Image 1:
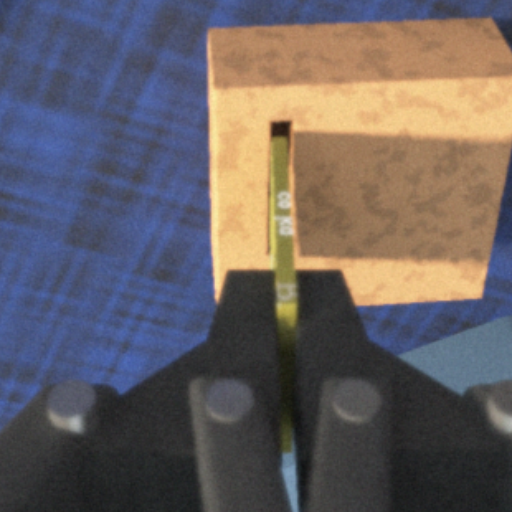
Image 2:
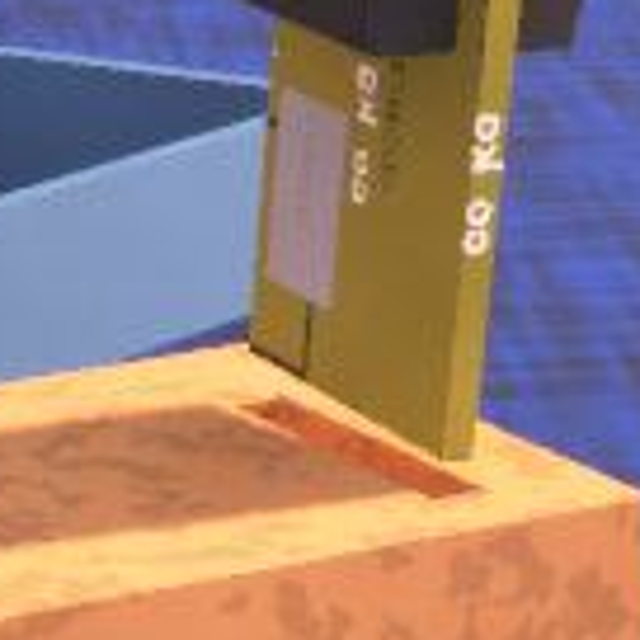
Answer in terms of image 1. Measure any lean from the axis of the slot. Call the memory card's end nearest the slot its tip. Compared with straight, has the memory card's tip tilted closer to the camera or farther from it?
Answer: Farther from the camera.

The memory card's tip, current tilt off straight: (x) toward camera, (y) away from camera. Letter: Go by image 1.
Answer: y

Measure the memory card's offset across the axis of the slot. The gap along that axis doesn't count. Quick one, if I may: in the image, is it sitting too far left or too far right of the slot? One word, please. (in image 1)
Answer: left

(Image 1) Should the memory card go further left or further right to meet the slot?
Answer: right

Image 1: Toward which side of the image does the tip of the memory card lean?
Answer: Right

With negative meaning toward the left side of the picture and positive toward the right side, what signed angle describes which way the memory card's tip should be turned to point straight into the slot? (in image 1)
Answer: -4.3°

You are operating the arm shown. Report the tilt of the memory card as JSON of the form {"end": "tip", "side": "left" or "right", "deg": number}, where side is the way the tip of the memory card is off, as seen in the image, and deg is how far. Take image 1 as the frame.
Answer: {"end": "tip", "side": "right", "deg": 4.3}
